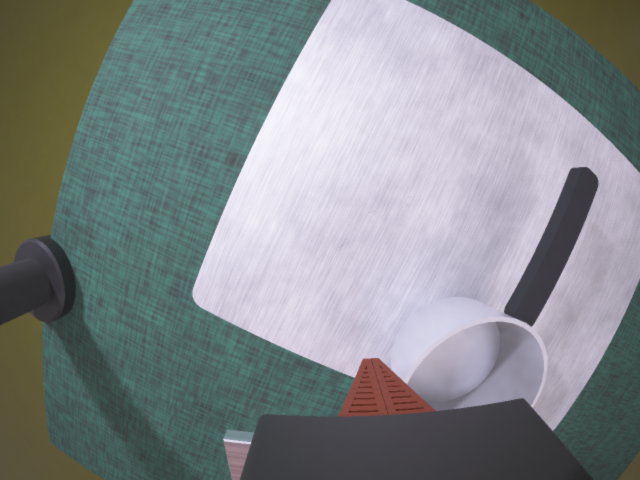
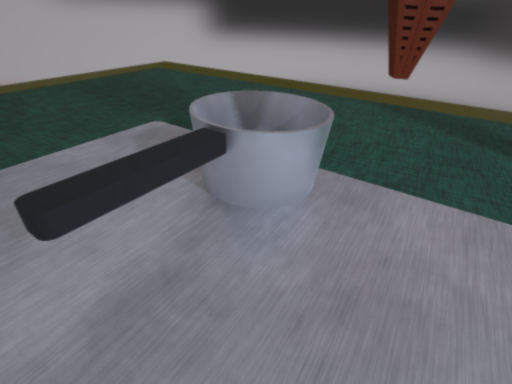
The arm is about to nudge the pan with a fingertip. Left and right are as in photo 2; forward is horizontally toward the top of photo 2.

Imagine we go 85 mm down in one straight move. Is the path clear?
Yes
